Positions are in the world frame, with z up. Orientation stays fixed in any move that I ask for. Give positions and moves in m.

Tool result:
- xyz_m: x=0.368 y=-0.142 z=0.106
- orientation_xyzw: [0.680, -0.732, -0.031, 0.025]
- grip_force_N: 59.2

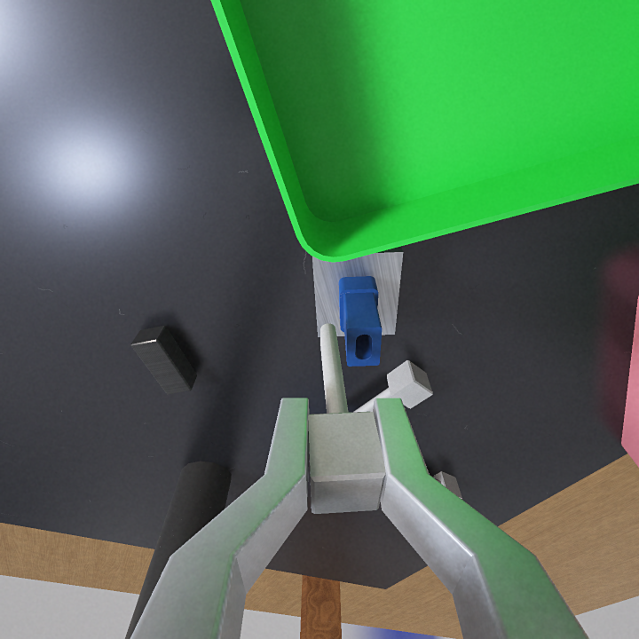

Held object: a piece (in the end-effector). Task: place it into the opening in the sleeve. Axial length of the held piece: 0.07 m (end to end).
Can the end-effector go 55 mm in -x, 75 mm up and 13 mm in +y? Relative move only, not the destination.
x=-0.055 y=0.013 z=0.075

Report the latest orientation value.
[0.680, -0.732, -0.031, 0.025]

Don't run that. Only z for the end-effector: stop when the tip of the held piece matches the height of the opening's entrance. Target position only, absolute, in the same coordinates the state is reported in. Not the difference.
x=0.368 y=-0.142 z=0.106
